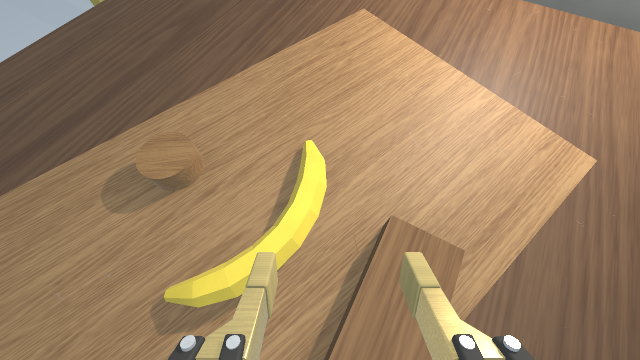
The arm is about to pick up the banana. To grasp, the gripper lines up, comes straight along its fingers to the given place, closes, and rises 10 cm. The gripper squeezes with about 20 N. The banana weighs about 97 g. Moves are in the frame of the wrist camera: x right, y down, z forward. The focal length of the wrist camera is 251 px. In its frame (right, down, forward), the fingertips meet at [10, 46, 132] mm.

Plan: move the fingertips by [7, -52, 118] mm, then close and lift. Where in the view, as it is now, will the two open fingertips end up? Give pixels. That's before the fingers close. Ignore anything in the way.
[304, 173] and [369, 173]

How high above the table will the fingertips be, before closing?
13 mm

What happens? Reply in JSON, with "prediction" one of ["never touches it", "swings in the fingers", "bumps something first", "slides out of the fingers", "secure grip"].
{"prediction": "bumps something first"}

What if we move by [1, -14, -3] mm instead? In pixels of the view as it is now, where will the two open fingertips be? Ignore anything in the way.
[278, 242] and [405, 242]

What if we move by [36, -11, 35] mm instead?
[340, 232] and [438, 232]

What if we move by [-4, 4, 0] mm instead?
[268, 274] and [392, 274]

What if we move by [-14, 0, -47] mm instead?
[211, 315] and [403, 315]
